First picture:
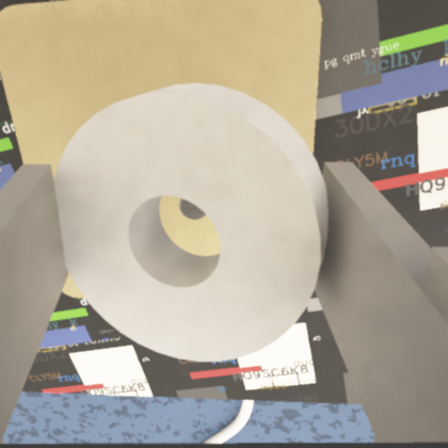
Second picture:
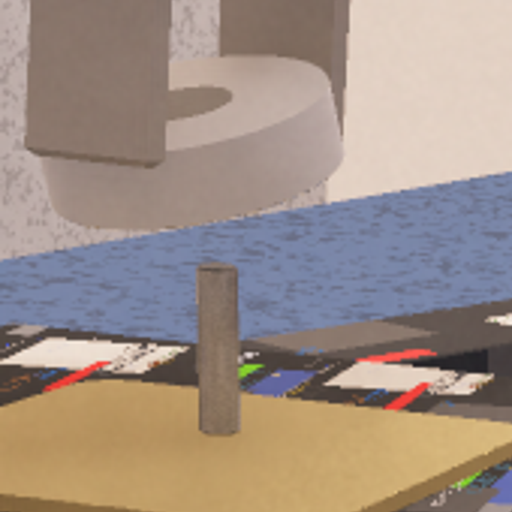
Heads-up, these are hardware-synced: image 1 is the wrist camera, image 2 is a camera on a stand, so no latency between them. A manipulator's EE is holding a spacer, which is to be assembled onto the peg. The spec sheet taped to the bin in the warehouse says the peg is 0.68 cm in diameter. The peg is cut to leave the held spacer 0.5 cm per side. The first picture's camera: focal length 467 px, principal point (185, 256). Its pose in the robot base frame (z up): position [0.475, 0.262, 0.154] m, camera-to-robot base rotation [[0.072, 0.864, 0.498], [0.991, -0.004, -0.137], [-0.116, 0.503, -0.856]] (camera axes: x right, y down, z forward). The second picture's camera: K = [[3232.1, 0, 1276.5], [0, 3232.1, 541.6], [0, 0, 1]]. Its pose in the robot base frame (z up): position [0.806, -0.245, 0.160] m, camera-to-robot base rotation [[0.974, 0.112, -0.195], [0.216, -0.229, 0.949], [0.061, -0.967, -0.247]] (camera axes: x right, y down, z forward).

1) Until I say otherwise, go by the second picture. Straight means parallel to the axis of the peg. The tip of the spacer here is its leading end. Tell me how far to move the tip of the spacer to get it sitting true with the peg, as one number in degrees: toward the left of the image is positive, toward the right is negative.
11°

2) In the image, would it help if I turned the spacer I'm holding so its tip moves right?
No

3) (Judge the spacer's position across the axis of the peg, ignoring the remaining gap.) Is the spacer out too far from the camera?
Yes

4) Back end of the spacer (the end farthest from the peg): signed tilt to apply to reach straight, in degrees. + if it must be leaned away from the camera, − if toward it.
10°

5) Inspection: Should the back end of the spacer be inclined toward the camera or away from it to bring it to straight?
The back end should be inclined 10° away from the camera.

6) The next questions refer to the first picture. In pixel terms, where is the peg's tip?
(194, 207)

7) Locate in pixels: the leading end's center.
(199, 216)

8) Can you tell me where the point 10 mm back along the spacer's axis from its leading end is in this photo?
(180, 235)

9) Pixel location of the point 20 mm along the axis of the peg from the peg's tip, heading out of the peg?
(183, 250)

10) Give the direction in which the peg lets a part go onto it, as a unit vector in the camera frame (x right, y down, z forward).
[0.12, -0.50, 0.86]

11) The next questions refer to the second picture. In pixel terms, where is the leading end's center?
(199, 177)

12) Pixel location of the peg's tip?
(216, 265)

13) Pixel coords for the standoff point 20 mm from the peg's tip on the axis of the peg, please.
(214, 148)

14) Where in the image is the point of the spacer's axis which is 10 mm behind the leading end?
(186, 121)

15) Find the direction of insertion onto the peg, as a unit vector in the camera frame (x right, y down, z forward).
[-0.06, 0.97, 0.25]

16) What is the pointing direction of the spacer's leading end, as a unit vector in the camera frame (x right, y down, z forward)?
[0.07, 0.89, 0.46]

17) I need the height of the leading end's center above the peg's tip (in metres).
0.0144

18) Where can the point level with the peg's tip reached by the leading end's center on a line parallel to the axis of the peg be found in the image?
(201, 260)

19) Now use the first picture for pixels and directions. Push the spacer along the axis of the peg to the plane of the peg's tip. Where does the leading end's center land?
(205, 188)

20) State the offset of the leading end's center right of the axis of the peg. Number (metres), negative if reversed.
0.0015

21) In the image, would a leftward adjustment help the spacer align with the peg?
Yes
